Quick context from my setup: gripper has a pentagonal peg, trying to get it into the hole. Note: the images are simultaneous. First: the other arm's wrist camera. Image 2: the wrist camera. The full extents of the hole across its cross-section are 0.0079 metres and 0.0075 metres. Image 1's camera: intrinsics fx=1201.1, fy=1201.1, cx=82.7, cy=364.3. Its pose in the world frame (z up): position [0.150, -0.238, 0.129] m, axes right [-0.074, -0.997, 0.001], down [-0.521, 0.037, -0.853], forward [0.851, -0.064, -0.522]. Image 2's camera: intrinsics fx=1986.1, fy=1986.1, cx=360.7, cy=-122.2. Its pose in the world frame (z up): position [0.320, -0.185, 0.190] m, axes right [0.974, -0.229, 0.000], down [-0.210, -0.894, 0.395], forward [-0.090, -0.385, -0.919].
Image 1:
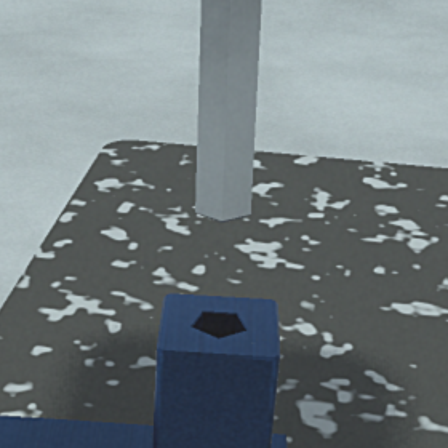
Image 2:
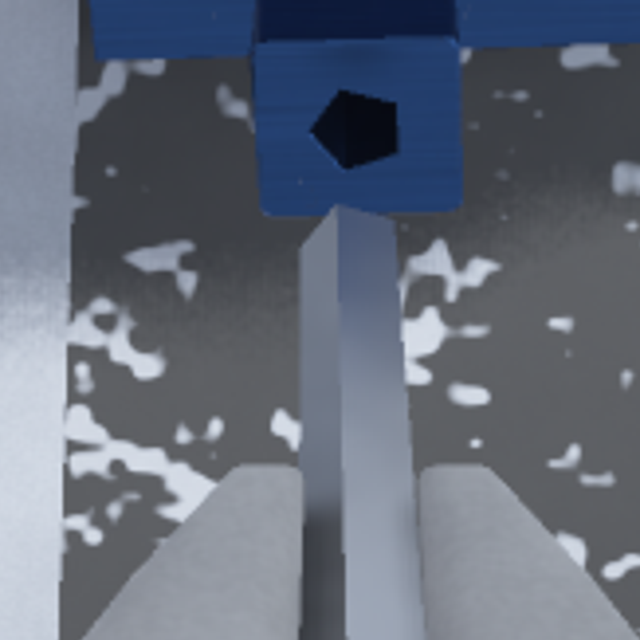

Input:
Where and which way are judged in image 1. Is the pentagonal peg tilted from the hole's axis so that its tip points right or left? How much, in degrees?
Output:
Right, 1°

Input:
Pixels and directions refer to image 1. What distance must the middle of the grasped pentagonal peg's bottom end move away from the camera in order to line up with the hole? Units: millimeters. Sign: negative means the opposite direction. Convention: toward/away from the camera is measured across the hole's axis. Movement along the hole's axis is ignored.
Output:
+0.4
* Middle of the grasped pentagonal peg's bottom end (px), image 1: (223, 213)
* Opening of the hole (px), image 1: (219, 323)
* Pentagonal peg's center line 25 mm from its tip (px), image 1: (230, 30)
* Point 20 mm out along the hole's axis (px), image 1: (228, 195)
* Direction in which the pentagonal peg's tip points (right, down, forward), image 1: [0.02, 0.87, 0.50]
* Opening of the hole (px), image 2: (358, 131)
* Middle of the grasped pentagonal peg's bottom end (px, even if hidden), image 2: (352, 242)
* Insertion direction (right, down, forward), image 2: [0.00, -0.40, 0.92]
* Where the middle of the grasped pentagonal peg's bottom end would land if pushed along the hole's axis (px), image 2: (353, 126)
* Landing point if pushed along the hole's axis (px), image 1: (215, 324)

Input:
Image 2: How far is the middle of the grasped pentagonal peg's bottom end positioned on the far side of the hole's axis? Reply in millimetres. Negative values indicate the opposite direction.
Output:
-0.5
